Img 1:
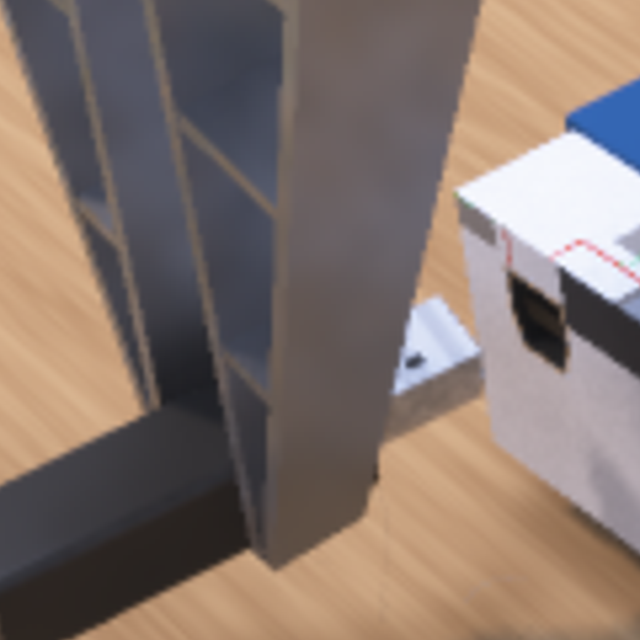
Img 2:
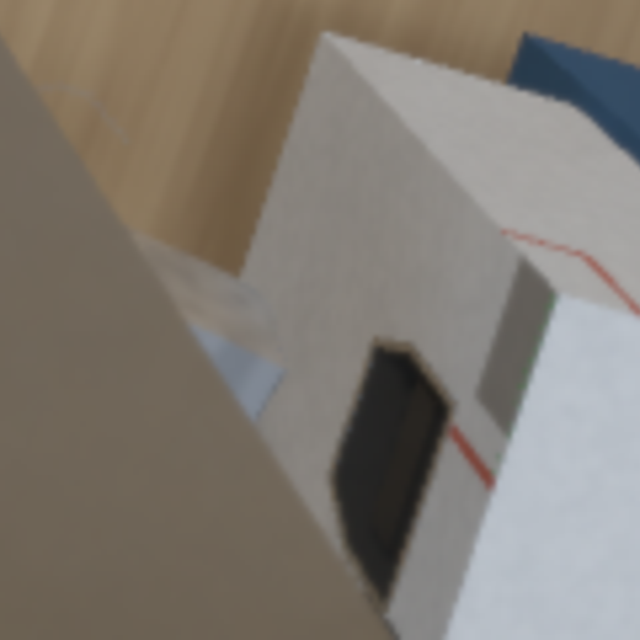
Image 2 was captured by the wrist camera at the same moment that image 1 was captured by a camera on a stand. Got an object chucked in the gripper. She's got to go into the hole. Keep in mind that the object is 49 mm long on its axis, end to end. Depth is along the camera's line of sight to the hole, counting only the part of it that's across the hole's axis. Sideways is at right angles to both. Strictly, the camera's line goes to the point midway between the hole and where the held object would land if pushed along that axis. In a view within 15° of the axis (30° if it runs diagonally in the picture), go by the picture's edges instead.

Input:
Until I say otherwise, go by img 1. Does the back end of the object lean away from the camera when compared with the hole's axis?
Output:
yes

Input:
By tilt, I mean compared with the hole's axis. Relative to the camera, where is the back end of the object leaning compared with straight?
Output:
Away from the camera

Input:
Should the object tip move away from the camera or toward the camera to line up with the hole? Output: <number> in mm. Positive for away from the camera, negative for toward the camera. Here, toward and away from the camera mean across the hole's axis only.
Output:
-0.5

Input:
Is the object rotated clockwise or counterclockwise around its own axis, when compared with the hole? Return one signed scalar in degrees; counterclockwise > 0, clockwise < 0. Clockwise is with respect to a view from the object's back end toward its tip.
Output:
-12

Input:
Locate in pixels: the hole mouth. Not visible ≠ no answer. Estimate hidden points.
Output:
(539, 323)

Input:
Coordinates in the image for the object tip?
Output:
(465, 349)

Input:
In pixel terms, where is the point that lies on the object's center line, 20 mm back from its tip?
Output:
(268, 446)

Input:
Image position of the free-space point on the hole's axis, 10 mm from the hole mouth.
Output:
(450, 371)

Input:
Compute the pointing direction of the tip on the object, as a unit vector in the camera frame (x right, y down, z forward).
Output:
[0.85, -0.37, 0.38]

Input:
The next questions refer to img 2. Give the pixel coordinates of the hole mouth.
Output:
(385, 458)

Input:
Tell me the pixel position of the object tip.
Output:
(231, 391)

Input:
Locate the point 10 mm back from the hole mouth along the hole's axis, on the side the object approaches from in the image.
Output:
(163, 395)

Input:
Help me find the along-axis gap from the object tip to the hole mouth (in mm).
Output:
7.5

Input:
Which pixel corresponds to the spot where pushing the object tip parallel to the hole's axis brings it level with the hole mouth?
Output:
(398, 438)

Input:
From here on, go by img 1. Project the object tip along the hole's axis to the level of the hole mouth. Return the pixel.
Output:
(531, 313)

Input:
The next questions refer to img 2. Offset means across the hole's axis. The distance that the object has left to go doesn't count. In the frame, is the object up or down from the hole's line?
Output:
It's up from the line in the frame.

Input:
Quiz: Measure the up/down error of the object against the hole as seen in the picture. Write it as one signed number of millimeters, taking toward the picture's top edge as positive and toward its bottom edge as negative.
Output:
+0.9 mm
